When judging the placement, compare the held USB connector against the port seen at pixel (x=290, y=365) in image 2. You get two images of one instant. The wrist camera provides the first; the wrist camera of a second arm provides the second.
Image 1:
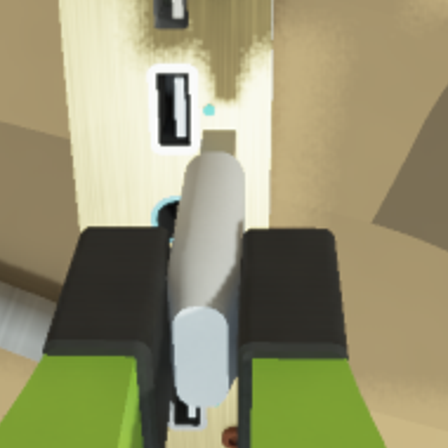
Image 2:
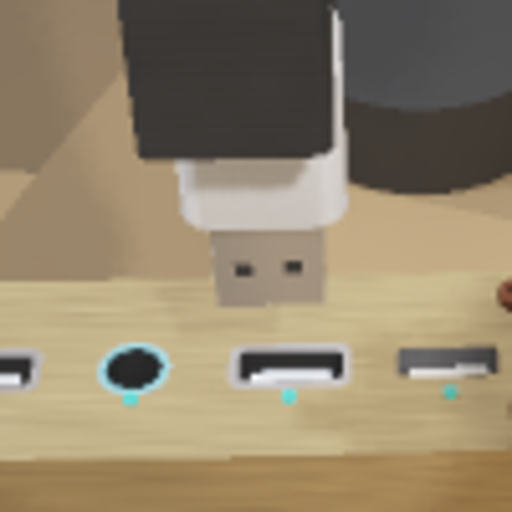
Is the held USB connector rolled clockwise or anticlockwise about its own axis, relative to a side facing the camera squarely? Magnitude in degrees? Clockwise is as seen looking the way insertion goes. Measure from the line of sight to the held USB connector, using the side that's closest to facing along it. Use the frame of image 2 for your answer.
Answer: clockwise, 5 degrees
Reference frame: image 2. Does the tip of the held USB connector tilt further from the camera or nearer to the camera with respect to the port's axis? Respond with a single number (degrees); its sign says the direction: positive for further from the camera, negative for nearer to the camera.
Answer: 0
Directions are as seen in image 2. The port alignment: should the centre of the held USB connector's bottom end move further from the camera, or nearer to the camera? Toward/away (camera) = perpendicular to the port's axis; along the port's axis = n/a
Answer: further
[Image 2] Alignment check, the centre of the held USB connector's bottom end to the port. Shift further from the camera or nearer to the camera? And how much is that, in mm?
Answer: further, 8 mm
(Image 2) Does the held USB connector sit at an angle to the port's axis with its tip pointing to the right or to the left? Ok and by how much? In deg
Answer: 0 degrees
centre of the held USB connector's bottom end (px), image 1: [219, 170]
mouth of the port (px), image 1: [173, 110]
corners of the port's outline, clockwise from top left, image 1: [155, 71], [189, 71], [191, 147], [158, 147]
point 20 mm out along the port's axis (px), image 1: [160, 168]
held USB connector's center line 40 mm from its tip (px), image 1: [201, 354]
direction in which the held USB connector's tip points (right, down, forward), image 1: [0.01, -0.63, 0.78]
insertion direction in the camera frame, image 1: [0.01, -0.63, 0.78]
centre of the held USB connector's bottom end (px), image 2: [272, 293]
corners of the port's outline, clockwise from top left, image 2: [239, 352], [341, 349], [341, 379], [237, 382]
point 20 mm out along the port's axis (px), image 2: [279, 241]
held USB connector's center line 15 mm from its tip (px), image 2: [263, 187]
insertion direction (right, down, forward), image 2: [-0.03, 0.77, 0.64]
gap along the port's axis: 19 mm
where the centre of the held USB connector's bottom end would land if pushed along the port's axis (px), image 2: [283, 413]
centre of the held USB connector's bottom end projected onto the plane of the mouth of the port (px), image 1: [225, 114]
